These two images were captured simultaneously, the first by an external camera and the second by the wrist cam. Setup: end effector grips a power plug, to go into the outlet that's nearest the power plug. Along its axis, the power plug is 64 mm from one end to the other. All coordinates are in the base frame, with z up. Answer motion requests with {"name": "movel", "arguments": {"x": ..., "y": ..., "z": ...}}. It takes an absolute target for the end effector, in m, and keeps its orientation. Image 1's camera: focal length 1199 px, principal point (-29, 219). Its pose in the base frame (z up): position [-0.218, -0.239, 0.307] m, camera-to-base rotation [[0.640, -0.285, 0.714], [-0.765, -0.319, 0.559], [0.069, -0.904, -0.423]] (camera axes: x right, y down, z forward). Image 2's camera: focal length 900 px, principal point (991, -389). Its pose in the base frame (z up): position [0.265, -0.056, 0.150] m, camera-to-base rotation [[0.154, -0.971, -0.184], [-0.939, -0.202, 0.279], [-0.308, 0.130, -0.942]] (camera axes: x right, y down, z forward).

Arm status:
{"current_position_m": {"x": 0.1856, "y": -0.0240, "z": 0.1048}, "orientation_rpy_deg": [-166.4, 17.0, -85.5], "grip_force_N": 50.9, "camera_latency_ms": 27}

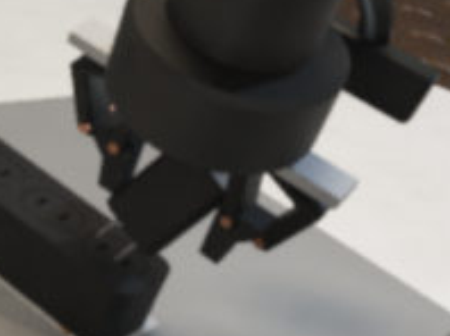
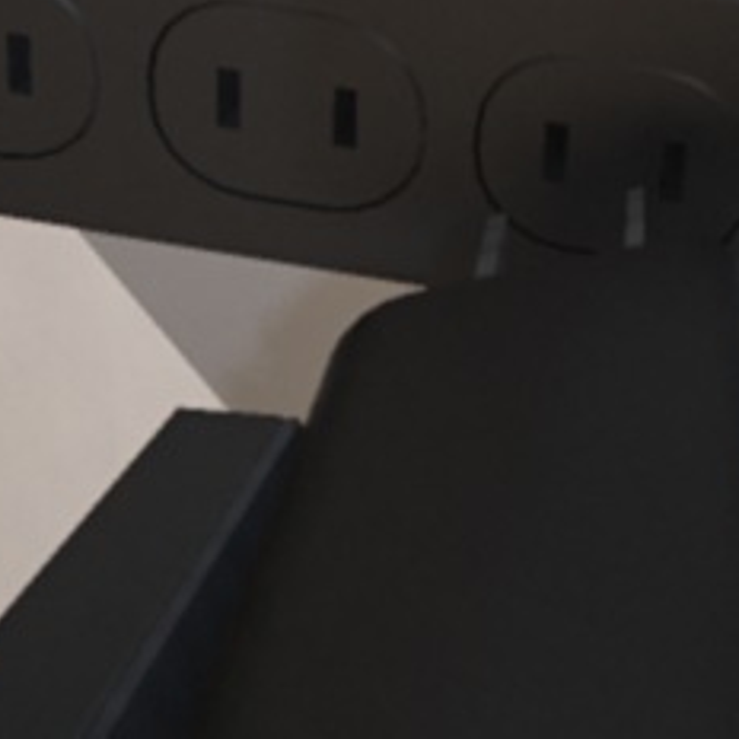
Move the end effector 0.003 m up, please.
{"name": "movel", "arguments": {"x": 0.1856, "y": -0.0240, "z": 0.1078}}
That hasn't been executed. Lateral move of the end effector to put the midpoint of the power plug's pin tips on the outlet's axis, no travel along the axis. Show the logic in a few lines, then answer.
Now at {"x": 0.1856, "y": -0.0240, "z": 0.1048}
Move by {"x": 0.0039, "y": -0.0022, "z": -0.0006}
x: 0.1856 + 0.0039 = 0.1895
y: -0.0240 - 0.0022 = -0.0262
z: 0.1048 - 0.0006 = 0.1042
Final answer: {"name": "movel", "arguments": {"x": 0.1895, "y": -0.0262, "z": 0.1042}}
